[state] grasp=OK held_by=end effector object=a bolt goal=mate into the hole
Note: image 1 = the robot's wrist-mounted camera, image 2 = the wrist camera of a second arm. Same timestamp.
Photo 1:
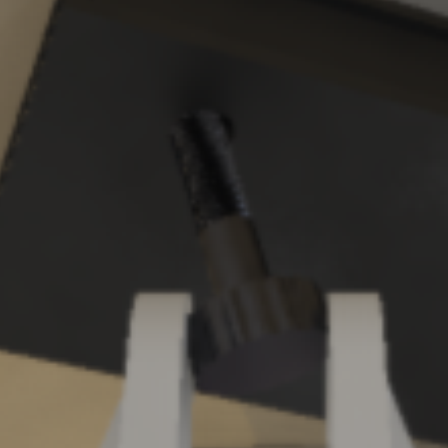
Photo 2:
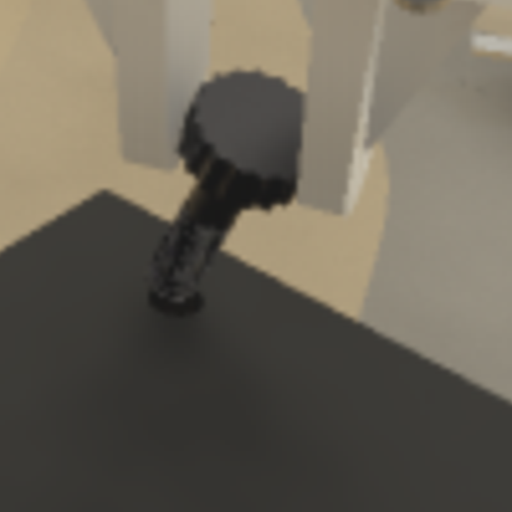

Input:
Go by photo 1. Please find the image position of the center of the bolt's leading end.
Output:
(194, 124)

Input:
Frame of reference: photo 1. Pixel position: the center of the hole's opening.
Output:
(207, 130)

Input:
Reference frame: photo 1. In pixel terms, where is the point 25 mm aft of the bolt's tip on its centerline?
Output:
(257, 331)

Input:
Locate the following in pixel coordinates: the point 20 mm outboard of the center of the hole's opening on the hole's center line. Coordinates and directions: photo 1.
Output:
(196, 273)

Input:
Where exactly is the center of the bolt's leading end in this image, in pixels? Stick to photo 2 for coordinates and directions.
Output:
(170, 279)

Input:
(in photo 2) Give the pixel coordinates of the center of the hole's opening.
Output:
(175, 299)

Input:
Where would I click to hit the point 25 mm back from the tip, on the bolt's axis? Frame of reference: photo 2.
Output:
(249, 143)

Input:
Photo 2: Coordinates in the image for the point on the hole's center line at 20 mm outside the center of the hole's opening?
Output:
(197, 148)

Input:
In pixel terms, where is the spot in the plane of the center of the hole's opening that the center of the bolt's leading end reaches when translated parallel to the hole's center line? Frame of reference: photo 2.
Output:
(169, 286)

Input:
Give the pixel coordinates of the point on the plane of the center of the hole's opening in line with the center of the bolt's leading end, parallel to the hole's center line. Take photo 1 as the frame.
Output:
(194, 117)

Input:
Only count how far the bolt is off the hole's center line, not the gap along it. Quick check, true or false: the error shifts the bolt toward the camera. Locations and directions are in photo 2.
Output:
False

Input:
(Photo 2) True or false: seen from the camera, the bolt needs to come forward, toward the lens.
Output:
True

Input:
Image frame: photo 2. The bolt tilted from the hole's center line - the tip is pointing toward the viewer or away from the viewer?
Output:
Away

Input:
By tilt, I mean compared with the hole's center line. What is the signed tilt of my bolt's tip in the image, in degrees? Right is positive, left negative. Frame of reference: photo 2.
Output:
-14°

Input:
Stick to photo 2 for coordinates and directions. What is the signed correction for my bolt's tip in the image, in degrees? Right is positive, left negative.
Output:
14°
